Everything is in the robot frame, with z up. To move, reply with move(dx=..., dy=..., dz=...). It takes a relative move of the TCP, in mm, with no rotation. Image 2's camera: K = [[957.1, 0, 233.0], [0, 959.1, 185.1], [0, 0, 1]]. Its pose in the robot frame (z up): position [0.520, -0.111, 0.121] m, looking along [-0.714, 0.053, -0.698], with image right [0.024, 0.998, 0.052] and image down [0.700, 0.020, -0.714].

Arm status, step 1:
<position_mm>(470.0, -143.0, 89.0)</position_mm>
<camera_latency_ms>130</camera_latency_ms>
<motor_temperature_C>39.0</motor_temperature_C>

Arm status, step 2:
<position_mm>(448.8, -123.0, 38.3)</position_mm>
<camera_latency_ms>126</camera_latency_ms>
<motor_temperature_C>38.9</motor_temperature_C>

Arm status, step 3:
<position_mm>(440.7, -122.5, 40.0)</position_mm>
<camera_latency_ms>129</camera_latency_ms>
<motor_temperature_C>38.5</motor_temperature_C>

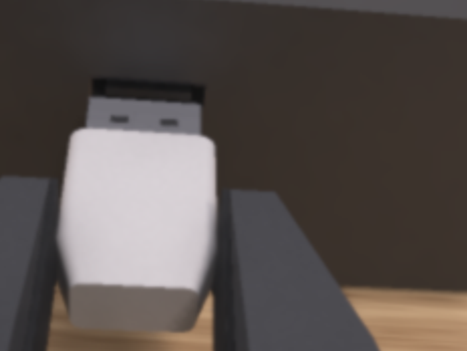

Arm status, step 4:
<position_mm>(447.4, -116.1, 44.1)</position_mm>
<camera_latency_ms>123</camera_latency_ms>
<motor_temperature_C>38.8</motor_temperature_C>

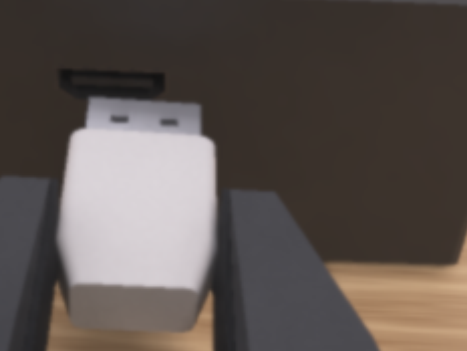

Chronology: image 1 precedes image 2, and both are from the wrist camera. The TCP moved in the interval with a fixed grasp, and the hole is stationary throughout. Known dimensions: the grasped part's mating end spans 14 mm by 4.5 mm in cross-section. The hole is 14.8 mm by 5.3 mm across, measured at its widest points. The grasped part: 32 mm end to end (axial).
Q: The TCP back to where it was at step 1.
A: move(dx=22.6, dy=-26.9, dz=44.9)
